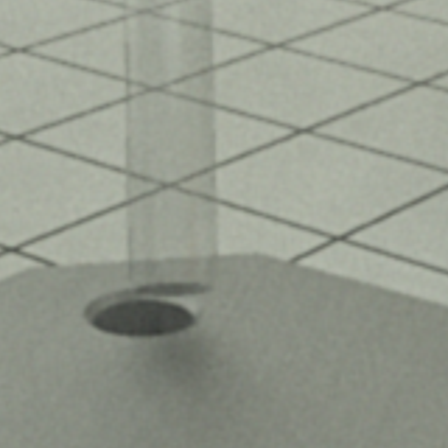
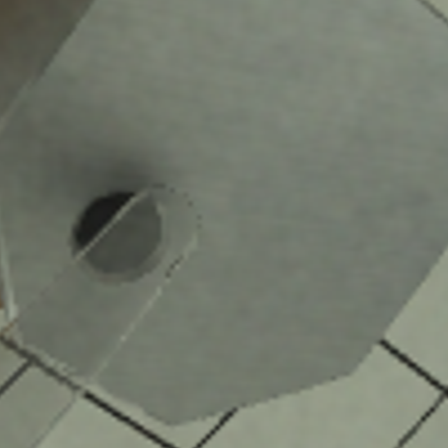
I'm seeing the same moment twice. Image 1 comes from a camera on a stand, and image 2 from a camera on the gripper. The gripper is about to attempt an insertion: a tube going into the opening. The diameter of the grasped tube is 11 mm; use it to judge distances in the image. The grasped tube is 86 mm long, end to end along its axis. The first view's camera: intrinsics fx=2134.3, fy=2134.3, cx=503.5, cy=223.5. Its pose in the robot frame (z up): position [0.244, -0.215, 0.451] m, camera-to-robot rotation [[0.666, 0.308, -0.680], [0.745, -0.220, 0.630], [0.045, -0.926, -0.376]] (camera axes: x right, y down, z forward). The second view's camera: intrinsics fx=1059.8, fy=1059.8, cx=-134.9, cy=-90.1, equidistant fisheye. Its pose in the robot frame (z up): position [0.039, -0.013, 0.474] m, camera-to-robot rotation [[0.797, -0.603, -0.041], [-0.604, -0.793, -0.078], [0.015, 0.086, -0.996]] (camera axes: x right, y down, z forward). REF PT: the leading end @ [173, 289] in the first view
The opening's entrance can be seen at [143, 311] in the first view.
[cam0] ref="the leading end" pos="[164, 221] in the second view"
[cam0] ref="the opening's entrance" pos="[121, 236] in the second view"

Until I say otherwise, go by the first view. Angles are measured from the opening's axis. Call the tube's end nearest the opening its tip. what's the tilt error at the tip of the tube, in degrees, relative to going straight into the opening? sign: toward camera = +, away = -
+34°
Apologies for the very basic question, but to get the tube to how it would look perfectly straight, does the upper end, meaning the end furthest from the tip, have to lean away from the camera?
No
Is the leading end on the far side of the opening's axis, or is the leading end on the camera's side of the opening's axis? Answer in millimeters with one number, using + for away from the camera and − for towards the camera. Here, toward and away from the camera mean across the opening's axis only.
-4.8
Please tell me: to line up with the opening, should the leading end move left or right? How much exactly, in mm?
left, 3.7 mm
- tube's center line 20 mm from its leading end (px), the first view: [170, 131]
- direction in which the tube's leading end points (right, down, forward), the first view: [0.05, 0.98, -0.20]
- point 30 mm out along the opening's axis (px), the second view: [183, 332]
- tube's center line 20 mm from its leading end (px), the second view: [113, 281]
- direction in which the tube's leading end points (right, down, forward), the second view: [0.55, -0.11, 0.83]
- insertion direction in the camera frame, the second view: [-0.01, -0.09, 1.00]
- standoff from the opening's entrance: 5.1 mm
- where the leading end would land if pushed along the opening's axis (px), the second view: [154, 208]
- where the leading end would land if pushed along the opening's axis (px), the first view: [174, 327]
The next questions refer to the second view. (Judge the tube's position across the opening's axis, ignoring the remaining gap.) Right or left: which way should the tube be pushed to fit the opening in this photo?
It should be pushed to the left.
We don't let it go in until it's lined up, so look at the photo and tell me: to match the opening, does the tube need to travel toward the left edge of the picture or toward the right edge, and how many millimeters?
Toward the left edge, 4.5 mm
